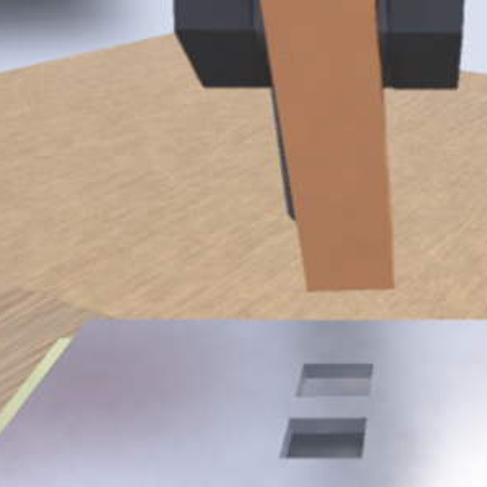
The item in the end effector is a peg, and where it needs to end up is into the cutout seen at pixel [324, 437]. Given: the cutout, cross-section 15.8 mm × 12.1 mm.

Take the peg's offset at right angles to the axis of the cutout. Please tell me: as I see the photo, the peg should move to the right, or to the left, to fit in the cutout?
To the left

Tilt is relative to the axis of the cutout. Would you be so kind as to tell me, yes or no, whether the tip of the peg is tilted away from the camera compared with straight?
Yes

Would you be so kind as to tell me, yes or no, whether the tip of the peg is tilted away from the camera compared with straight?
Yes

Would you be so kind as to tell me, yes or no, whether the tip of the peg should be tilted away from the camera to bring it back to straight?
No

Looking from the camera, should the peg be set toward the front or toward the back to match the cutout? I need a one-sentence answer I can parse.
It should be set toward the back.

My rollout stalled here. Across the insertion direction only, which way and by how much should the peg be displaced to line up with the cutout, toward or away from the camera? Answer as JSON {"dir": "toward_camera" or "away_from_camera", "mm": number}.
{"dir": "away_from_camera", "mm": 2.1}

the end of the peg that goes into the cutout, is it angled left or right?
right

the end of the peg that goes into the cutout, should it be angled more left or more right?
left

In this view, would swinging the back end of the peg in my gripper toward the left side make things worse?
Yes
